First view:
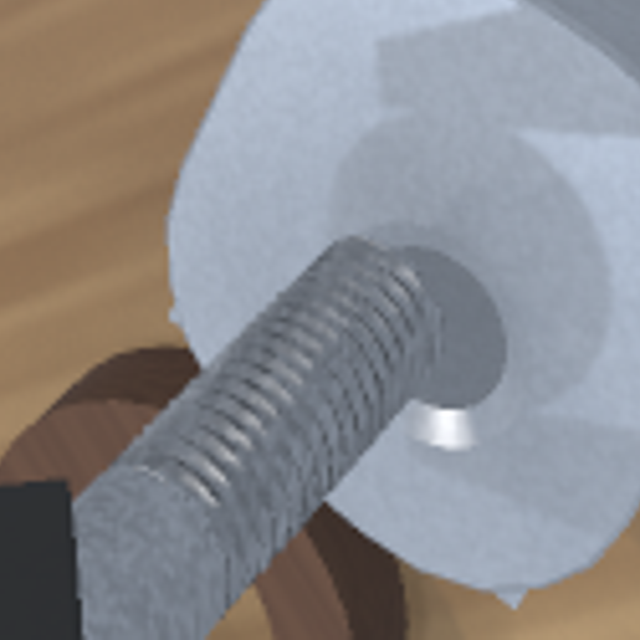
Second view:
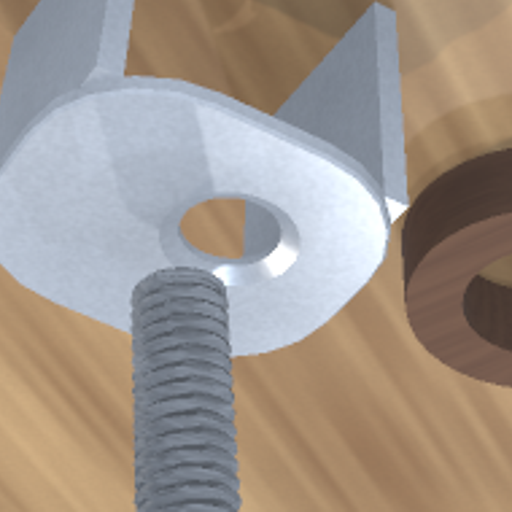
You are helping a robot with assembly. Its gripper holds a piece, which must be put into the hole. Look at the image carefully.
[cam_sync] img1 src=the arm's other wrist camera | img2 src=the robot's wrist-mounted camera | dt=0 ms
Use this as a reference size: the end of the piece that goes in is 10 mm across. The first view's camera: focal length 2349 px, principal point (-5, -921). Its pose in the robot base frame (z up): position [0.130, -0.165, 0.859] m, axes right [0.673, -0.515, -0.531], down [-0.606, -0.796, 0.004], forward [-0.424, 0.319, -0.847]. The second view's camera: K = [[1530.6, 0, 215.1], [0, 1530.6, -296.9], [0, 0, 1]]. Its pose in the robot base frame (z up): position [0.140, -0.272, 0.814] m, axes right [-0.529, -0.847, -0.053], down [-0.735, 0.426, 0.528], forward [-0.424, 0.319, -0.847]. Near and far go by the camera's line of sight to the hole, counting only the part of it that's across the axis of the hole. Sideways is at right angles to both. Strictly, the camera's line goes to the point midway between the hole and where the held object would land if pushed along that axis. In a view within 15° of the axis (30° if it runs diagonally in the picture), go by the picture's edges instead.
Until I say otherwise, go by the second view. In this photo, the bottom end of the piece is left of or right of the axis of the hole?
Left

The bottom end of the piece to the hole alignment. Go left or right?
Right

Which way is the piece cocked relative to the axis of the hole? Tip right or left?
Left

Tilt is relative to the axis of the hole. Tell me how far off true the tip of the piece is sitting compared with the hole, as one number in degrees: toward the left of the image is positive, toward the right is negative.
7°

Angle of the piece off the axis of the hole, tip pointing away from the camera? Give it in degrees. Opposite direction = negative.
-7

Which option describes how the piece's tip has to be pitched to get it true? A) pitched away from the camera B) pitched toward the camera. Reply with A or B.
A
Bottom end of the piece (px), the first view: (382, 305)
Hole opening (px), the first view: (425, 334)
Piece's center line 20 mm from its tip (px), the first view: (217, 483)
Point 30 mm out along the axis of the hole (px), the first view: (229, 572)
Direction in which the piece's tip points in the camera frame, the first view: [0.62, -0.12, 0.78]
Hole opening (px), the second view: (229, 240)
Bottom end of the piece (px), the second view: (179, 291)
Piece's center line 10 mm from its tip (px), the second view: (183, 387)
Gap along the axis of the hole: 7 mm
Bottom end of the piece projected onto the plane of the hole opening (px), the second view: (183, 238)
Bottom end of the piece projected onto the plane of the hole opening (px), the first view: (419, 262)

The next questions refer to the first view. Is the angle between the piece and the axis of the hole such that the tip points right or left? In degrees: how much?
1 degree right

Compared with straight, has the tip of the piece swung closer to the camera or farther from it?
closer

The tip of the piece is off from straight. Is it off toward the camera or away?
toward

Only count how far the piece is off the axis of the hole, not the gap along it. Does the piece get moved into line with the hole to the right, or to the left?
right

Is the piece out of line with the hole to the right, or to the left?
left
